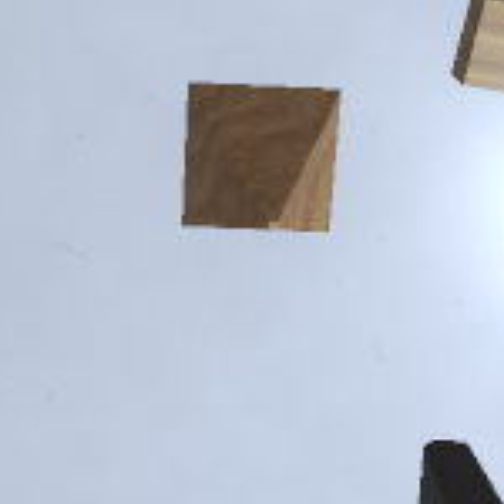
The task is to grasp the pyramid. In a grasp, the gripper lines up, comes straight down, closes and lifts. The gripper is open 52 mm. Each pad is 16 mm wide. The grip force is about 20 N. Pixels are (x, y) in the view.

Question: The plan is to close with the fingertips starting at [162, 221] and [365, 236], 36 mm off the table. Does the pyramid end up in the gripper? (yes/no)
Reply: yes
